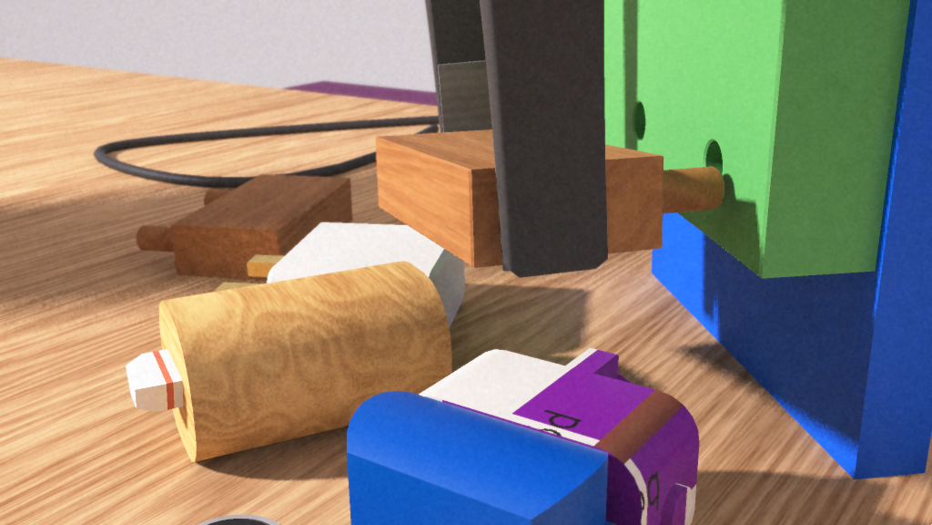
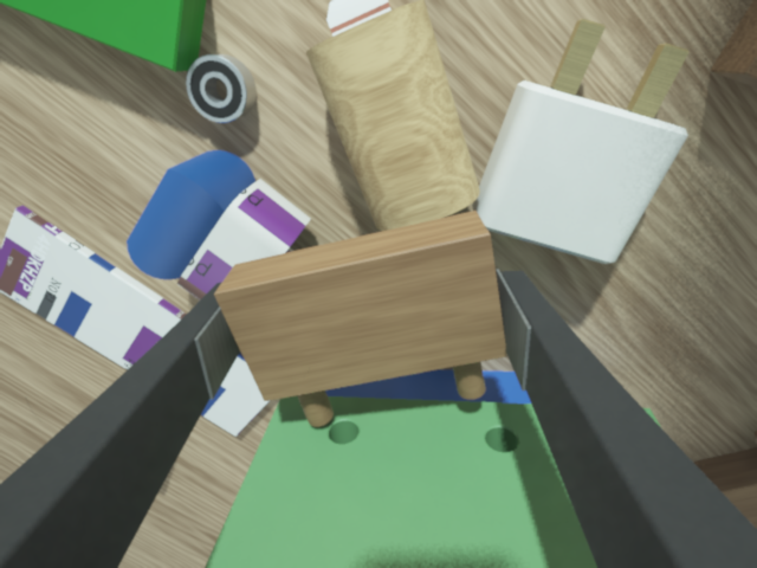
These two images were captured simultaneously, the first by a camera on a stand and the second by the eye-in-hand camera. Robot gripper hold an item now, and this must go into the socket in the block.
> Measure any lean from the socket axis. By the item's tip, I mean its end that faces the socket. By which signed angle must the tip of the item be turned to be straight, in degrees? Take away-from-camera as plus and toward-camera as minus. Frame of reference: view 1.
-10°
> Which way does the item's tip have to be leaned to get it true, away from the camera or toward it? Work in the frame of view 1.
Toward
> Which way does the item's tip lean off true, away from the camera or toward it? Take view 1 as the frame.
Away
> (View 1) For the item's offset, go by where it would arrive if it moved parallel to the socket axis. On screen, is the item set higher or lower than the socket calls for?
lower
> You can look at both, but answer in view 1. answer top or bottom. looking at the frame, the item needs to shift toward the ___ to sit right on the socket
top
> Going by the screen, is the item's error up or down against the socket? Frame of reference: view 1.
The error is down on the screen.
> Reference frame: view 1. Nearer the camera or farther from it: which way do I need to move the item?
Farther from it.
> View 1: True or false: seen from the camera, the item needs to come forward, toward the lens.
False
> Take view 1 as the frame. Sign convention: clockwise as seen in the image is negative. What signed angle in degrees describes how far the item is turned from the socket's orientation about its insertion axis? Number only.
6
